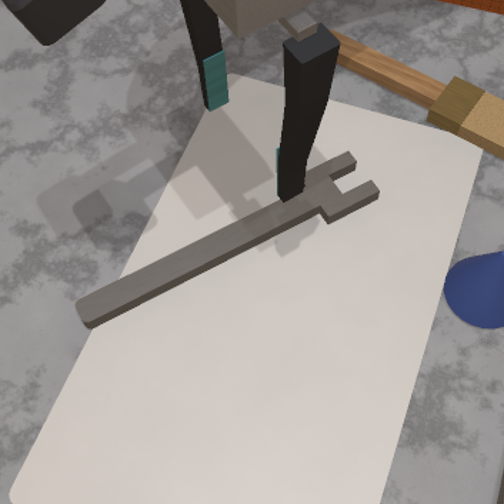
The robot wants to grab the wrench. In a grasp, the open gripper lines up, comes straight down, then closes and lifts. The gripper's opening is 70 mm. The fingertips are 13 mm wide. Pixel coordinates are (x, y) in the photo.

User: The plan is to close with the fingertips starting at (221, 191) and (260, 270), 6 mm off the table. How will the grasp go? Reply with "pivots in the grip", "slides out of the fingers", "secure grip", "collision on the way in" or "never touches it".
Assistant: secure grip
